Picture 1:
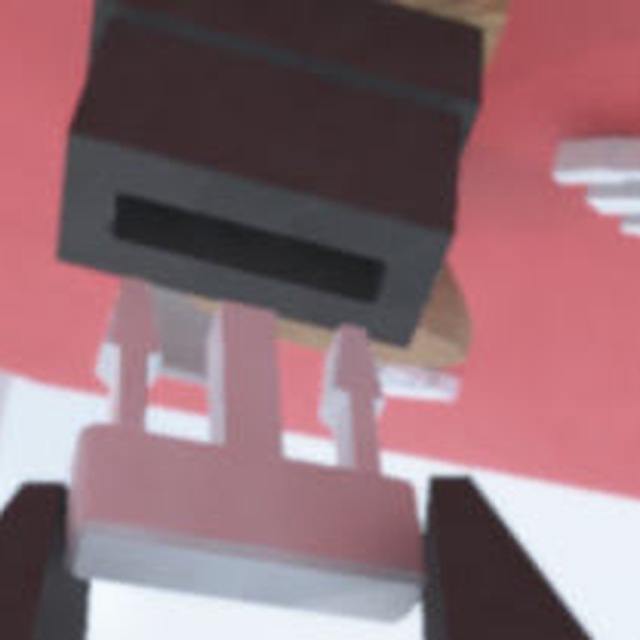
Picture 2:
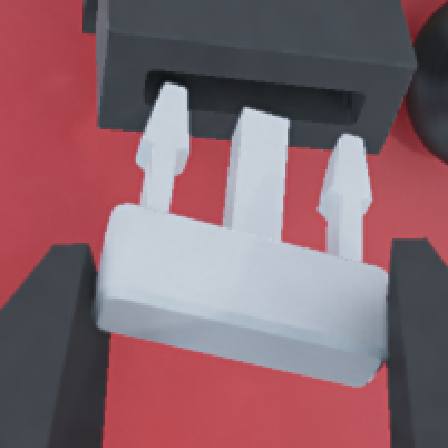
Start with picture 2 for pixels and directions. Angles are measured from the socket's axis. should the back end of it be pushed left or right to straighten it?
right
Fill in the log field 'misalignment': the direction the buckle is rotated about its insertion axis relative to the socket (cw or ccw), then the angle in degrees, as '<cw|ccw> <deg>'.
cw 5.1
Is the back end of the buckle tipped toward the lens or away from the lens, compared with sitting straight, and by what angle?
Toward the lens, 1.6°
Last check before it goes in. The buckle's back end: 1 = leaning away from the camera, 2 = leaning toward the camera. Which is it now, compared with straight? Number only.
2
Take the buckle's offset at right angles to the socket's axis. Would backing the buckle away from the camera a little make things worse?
No
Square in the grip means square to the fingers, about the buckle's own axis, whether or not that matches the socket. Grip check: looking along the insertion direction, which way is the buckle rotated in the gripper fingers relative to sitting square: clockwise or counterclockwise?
Clockwise
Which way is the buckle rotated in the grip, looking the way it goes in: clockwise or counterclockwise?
clockwise
